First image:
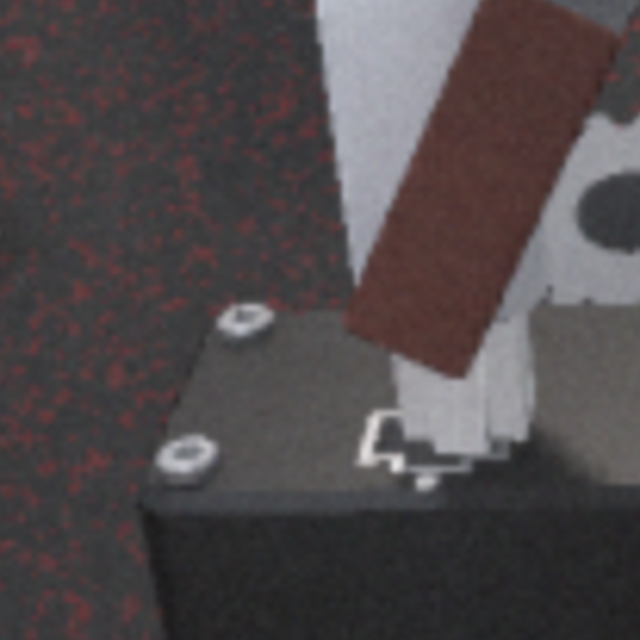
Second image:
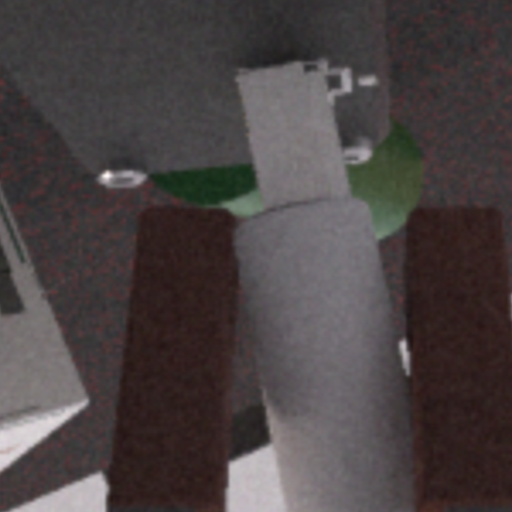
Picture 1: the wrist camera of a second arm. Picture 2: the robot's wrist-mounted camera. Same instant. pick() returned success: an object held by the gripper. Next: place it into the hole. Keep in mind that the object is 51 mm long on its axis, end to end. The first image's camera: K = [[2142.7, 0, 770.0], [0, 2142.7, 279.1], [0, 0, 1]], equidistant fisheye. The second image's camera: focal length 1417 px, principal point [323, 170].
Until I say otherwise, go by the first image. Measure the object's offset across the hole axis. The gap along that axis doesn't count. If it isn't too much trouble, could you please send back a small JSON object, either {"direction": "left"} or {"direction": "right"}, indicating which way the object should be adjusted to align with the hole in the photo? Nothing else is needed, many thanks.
{"direction": "left"}
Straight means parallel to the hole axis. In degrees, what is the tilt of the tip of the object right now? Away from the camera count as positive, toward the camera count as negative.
+6.8°
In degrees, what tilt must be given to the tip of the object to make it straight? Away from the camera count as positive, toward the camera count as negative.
-6.8°
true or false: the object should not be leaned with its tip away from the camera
true
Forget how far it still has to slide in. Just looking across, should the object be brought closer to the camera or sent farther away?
closer
